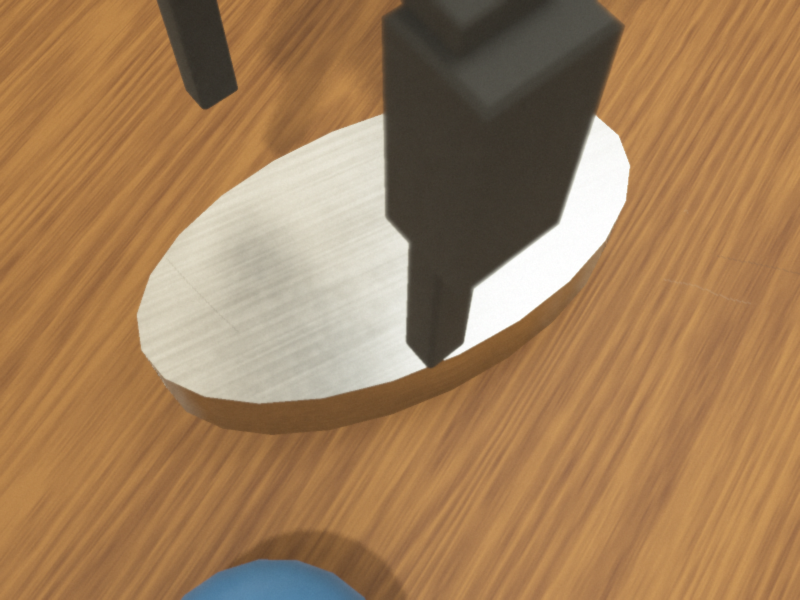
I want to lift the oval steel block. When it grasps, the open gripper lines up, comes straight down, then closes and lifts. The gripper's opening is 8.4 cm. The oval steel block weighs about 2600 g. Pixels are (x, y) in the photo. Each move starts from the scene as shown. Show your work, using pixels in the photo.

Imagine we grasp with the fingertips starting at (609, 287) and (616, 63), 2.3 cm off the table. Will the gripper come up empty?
Way in: clear.
The fingers overlap it by 0.9 cm from their tips.
They meet a corner or a slope.
That's too steep for friction to hold.
Answer: Yes.

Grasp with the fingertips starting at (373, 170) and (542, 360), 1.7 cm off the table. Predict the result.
Way in: a finger hits the oval steel block at (379, 135).
Answer: A finger hits the oval steel block on the way in.
